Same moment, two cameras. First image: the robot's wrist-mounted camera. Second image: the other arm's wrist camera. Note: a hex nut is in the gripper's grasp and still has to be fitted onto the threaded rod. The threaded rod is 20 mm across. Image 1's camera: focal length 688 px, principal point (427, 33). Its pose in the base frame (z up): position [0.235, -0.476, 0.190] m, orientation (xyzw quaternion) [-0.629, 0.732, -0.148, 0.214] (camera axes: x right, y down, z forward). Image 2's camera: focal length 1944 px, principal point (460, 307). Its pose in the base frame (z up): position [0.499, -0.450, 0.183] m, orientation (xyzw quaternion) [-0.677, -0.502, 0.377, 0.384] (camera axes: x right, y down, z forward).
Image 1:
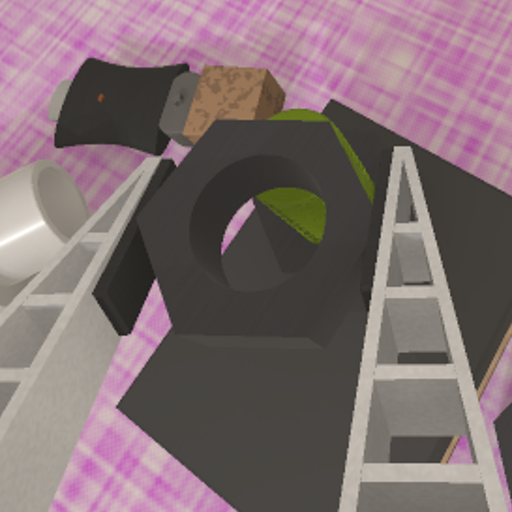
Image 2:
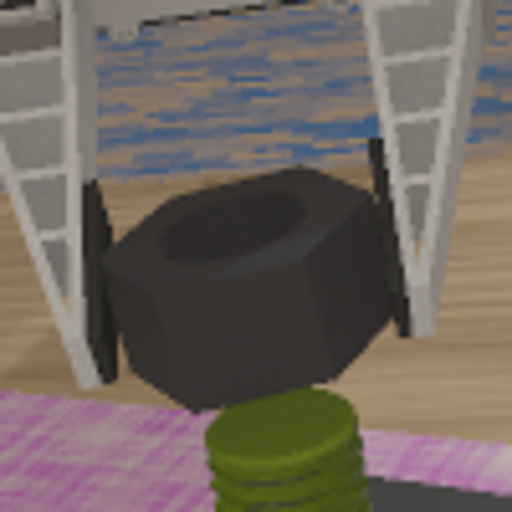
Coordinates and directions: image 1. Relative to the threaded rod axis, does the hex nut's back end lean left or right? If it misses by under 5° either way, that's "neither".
Right
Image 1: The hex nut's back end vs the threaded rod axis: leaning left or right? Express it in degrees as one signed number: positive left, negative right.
-6
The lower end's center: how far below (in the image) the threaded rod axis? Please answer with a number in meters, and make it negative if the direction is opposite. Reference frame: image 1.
0.0173
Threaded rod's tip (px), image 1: (291, 154)
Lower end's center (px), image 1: (281, 245)
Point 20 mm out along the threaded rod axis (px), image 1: (254, 113)
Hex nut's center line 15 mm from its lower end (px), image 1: (260, 223)
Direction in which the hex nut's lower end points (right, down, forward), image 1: [0.02, 0.49, 0.87]
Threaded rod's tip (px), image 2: (279, 421)
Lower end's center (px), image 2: (268, 341)
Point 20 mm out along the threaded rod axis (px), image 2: (252, 276)
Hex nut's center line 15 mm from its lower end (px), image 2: (236, 240)
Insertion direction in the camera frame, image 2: [0.12, 0.90, 0.42]
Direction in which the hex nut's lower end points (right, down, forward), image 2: [0.23, 0.87, 0.43]
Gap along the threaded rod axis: 0.0030 m
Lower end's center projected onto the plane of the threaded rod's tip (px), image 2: (271, 362)
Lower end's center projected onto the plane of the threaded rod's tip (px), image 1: (286, 249)
